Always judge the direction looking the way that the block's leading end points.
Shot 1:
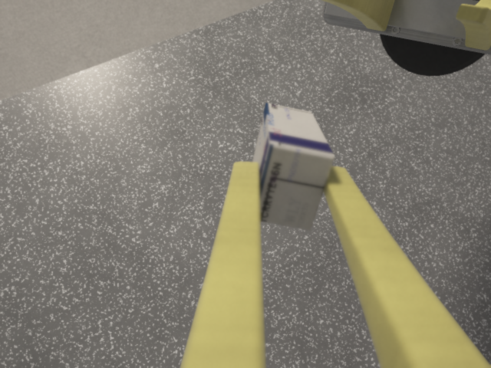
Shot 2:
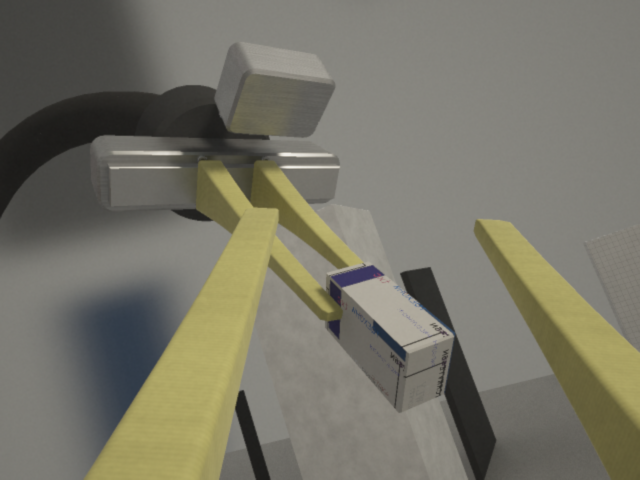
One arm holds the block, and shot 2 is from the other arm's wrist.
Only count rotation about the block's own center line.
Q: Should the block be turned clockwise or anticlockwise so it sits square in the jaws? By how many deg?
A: 9 deg anticlockwise

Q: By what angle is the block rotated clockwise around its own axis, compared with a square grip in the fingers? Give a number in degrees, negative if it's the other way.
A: 9
